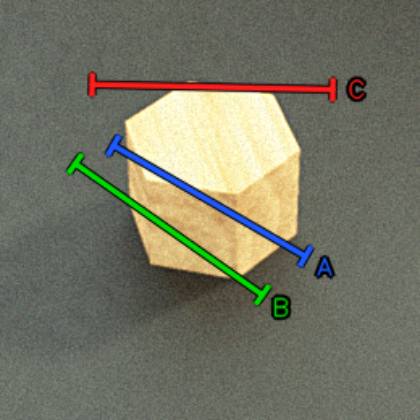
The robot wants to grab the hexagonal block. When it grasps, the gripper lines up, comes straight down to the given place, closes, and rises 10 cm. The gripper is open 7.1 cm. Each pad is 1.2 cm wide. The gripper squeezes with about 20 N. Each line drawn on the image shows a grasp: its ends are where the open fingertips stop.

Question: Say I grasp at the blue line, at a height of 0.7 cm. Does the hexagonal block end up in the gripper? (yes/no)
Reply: yes
